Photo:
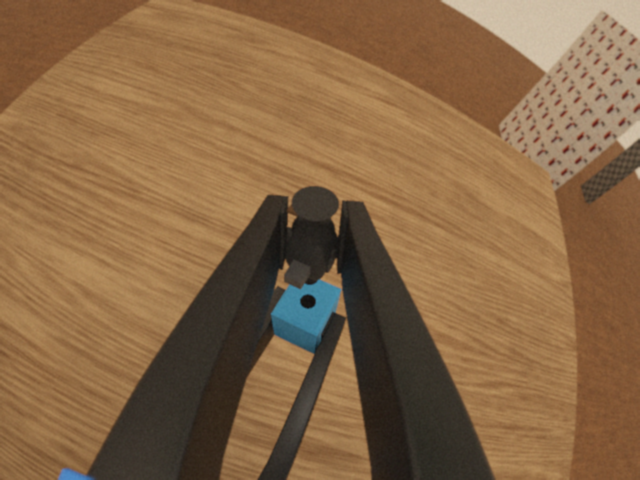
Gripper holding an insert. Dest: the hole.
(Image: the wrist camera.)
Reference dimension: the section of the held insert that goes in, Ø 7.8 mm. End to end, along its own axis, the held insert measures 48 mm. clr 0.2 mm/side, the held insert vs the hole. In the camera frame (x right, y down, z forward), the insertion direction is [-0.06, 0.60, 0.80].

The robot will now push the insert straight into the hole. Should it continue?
Yes. It's lined up and straight, so guide it straight in.

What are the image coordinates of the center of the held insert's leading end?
x=309, y=277

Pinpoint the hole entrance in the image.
x=308, y=301

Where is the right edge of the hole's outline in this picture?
x=316, y=302

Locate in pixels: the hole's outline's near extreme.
x=307, y=308

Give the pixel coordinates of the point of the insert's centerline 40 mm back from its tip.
x=314, y=217

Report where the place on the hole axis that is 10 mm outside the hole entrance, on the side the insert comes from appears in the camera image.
x=308, y=292

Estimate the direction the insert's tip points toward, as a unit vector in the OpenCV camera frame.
[-0.06, 0.60, 0.80]

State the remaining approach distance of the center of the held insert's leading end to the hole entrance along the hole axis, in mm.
23.4 mm

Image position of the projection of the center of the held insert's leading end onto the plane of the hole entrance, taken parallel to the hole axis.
x=308, y=301
